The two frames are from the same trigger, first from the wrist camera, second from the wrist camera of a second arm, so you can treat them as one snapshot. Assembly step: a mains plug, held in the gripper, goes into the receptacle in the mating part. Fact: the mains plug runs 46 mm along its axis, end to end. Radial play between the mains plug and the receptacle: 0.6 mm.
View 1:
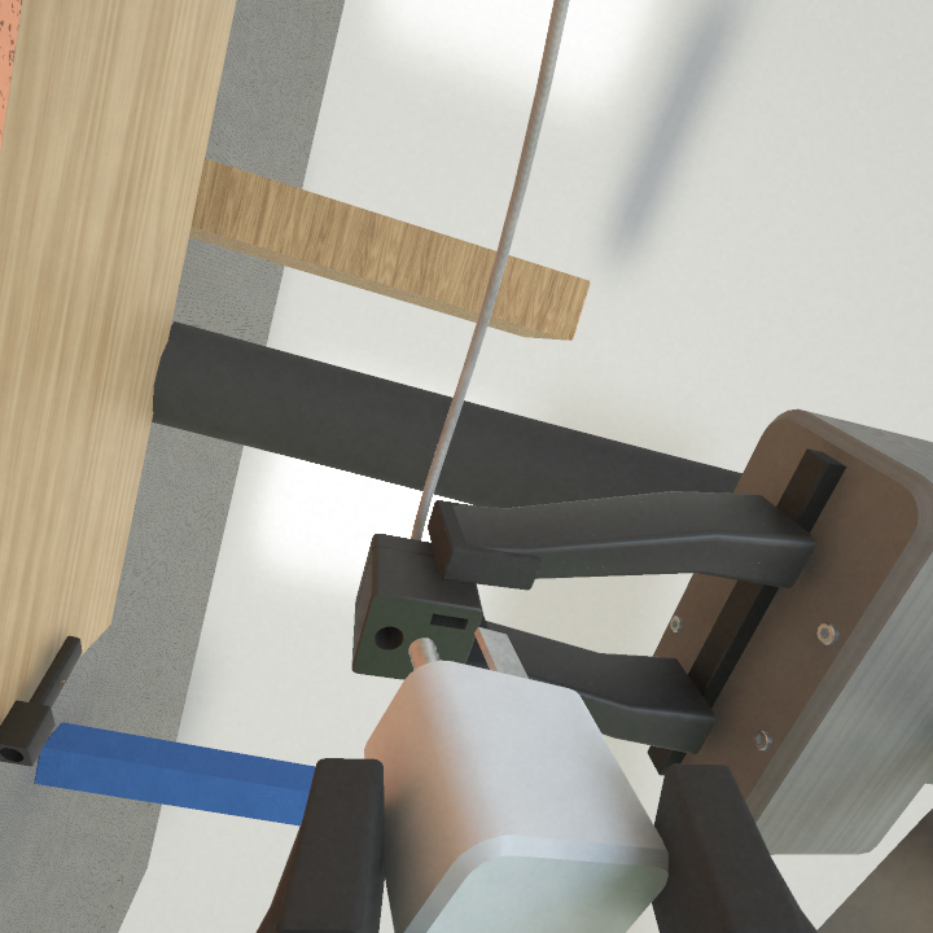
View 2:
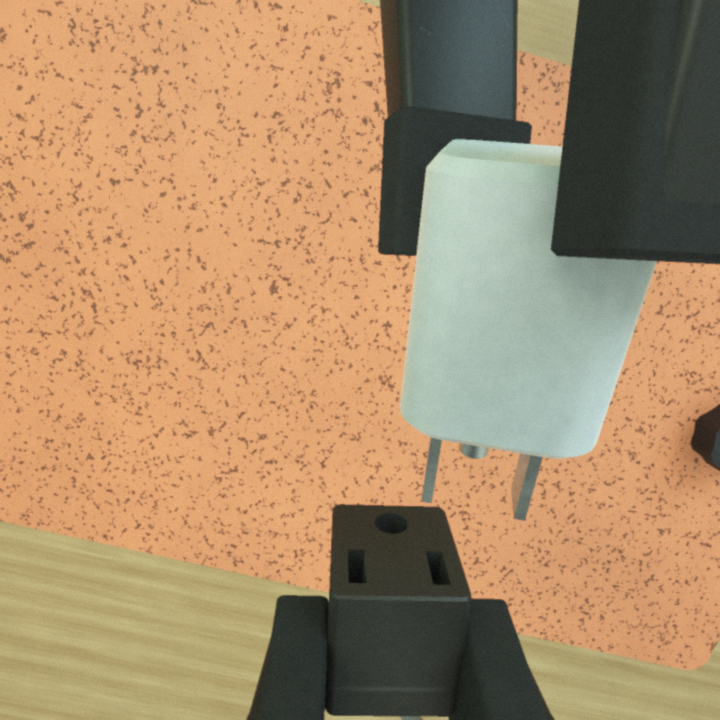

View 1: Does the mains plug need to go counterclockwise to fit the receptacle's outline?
Yes
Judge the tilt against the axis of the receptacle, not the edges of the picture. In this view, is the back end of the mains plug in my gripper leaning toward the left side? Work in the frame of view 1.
No
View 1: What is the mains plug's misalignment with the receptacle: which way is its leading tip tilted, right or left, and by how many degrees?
Left, 9 degrees
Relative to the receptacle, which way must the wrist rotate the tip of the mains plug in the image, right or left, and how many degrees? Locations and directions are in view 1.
Right, 9 degrees
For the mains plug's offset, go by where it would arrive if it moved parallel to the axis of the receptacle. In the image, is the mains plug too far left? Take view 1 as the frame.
No
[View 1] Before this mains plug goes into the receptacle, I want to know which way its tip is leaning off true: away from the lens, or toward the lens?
Toward the lens
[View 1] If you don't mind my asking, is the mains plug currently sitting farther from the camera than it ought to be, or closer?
closer
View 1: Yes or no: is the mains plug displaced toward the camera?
Yes
